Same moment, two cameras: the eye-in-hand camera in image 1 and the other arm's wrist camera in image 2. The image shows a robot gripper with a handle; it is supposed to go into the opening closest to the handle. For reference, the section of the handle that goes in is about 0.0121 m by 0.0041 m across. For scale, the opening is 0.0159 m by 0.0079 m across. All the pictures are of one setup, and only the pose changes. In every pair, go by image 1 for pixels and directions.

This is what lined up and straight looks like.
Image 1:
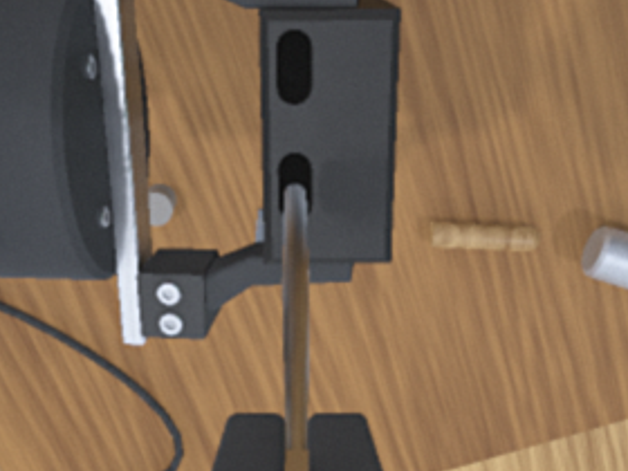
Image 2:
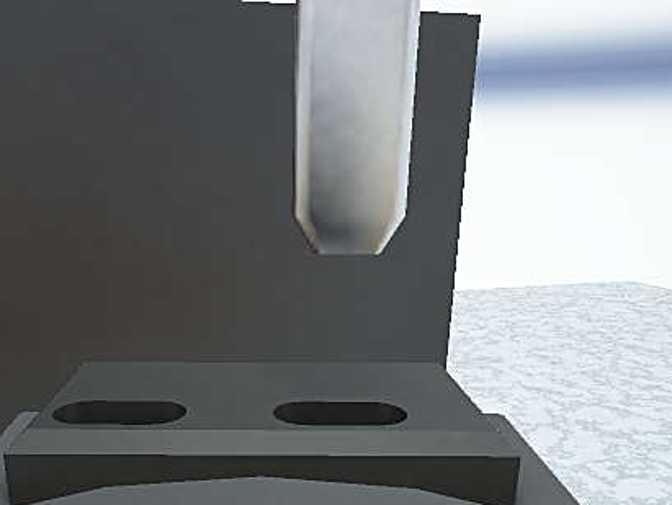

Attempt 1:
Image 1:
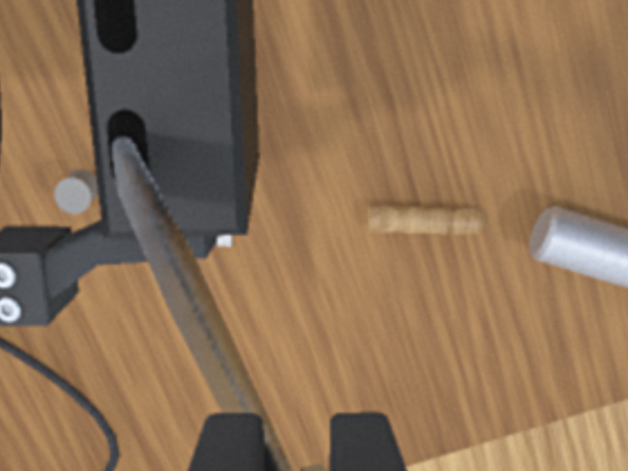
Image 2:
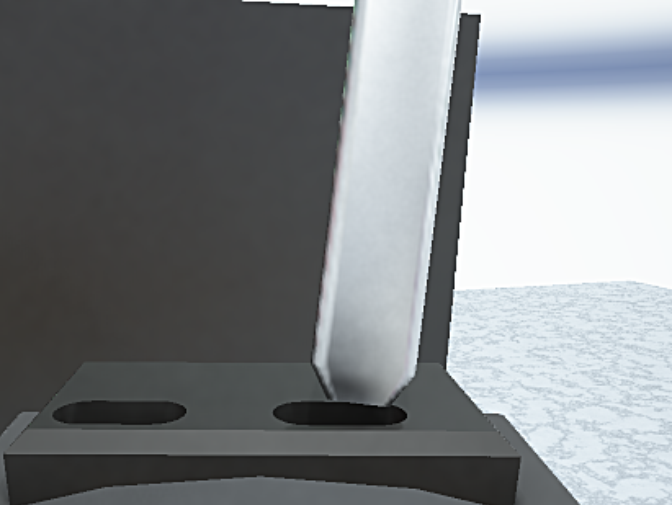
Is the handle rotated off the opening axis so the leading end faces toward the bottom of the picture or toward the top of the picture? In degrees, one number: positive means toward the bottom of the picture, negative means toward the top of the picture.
-6
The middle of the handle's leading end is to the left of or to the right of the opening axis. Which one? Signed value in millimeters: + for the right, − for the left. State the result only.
-1.1
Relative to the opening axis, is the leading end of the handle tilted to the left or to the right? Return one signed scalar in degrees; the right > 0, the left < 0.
-18
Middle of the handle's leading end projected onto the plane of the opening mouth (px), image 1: (123,159)
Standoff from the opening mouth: 1.7 mm
